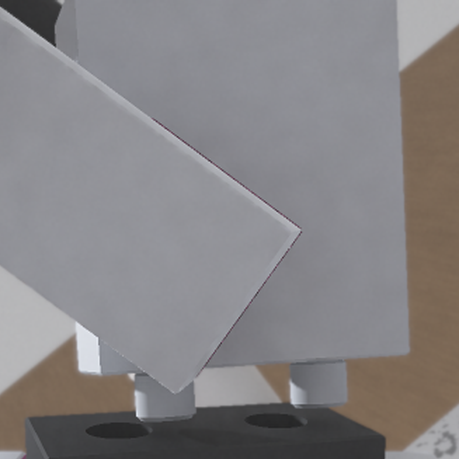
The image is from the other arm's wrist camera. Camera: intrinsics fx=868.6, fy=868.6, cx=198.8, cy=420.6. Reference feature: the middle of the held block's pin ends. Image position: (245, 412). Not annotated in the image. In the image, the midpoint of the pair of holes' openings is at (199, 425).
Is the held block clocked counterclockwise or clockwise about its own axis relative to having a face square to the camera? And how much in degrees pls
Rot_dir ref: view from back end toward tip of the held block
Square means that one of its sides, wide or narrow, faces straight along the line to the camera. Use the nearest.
20° counterclockwise

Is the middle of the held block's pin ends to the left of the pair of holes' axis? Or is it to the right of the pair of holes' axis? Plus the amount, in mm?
6.3 mm right

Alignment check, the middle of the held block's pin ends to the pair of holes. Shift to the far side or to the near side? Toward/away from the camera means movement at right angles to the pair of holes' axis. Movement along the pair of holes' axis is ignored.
near side

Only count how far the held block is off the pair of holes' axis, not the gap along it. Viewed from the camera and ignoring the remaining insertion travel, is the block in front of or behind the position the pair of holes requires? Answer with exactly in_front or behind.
behind

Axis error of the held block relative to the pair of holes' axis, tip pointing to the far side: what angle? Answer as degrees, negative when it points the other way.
-8

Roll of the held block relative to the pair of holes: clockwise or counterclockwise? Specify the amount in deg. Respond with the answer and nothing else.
0°

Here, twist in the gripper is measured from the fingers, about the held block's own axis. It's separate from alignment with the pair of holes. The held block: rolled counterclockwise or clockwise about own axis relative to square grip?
counterclockwise

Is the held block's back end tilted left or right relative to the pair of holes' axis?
left

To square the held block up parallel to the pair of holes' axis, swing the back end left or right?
right
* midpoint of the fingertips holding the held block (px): (266, 295)
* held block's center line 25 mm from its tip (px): (235, 233)
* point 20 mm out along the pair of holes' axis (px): (201, 281)
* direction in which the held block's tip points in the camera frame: [0.06, 0.99, 0.09]
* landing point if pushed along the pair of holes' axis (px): (244, 423)
